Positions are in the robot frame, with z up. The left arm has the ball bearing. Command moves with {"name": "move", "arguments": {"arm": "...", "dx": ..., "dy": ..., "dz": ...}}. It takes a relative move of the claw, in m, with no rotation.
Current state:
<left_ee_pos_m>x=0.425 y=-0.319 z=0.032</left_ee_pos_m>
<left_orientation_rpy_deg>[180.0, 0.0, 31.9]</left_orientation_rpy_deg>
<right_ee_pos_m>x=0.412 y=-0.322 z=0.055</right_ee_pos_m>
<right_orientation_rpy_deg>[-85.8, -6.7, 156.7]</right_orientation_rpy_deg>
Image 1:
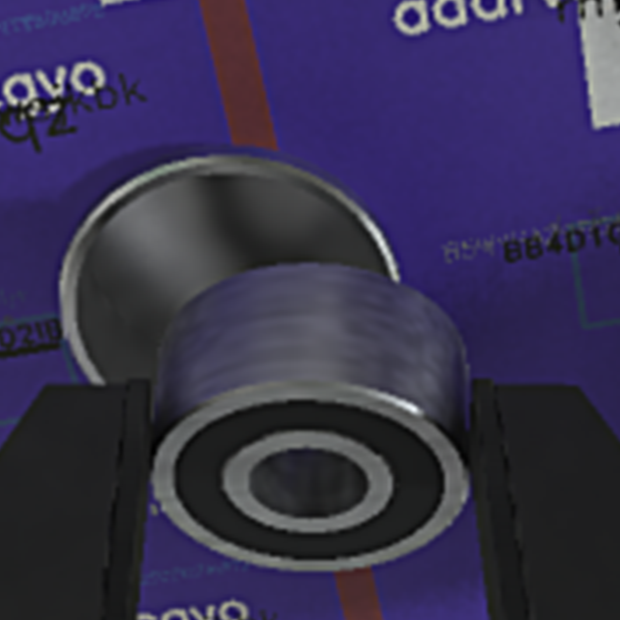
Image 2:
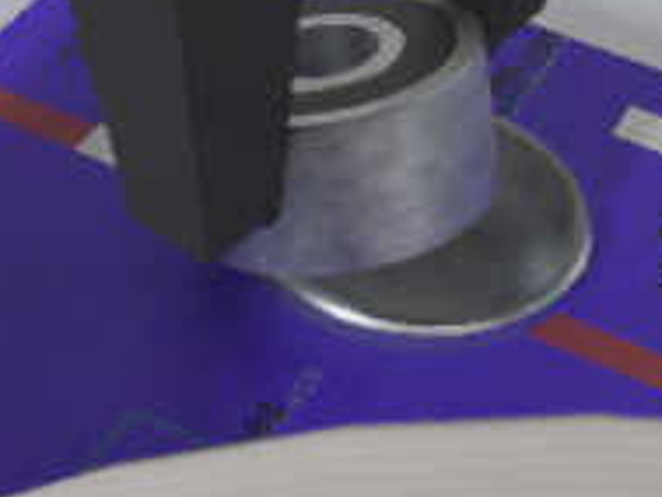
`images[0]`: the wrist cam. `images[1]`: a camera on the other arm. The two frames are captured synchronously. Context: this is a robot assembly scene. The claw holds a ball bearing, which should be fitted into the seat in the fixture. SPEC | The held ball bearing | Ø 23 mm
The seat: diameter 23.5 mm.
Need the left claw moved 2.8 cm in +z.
{"name": "move", "arguments": {"arm": "left", "dx": 0.000, "dy": 0.000, "dz": 0.028}}
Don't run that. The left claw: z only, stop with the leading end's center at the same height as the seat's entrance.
{"name": "move", "arguments": {"arm": "left", "dx": 0.000, "dy": 0.000, "dz": -0.004}}
